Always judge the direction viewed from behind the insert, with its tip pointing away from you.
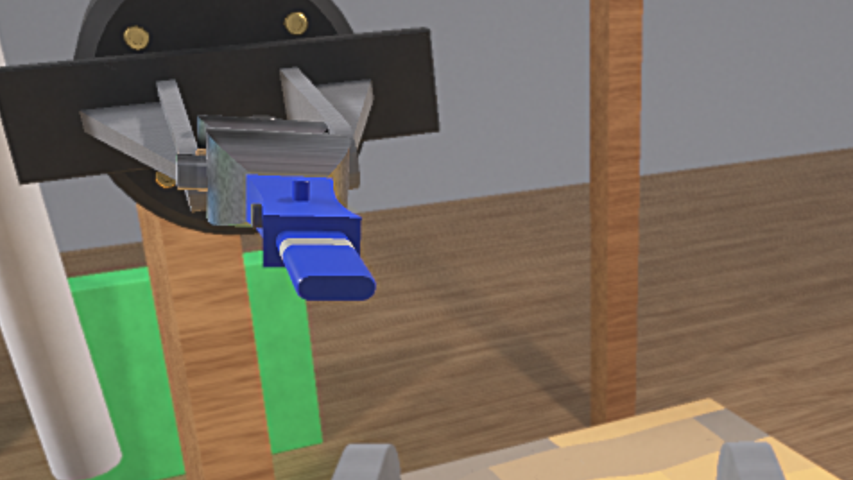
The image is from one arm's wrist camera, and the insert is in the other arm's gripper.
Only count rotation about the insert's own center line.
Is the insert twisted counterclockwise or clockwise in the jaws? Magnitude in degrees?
Counterclockwise, 10°
